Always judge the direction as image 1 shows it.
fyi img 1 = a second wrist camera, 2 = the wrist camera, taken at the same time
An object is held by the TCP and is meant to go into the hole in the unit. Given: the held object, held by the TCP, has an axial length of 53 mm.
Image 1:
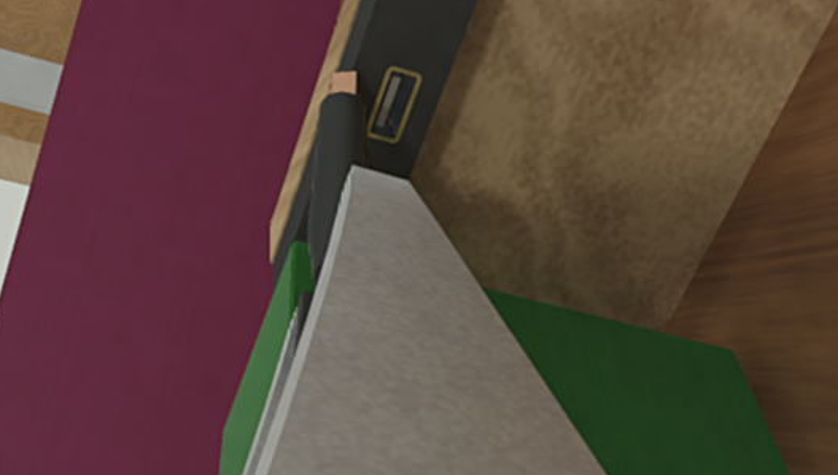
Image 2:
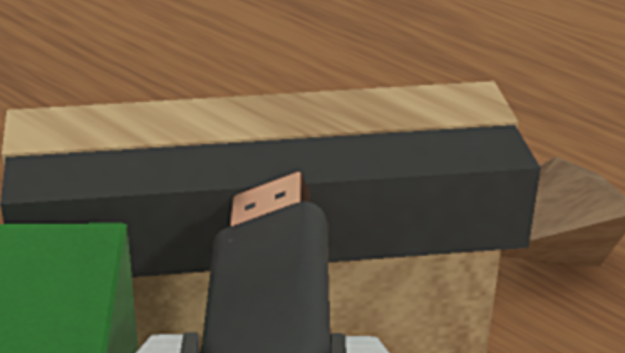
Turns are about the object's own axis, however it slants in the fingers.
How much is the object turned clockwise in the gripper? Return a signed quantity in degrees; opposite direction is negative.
-23
